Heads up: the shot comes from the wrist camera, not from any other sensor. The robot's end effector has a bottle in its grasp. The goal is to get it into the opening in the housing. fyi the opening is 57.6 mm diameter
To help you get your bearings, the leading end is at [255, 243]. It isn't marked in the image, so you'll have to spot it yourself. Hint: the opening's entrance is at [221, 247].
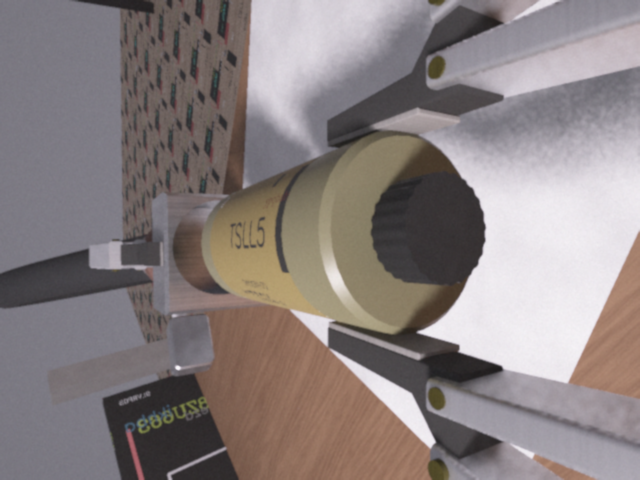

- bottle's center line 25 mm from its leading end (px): [276, 241]
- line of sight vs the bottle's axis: 21 degrees
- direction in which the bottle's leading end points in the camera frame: [-0.50, 0.04, 0.86]
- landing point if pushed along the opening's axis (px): [220, 246]

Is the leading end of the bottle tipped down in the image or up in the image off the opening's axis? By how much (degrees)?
0 degrees

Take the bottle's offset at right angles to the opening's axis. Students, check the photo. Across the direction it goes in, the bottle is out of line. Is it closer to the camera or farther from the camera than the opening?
Closer

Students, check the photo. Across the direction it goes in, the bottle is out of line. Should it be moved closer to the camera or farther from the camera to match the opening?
Farther

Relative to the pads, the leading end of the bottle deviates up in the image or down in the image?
down
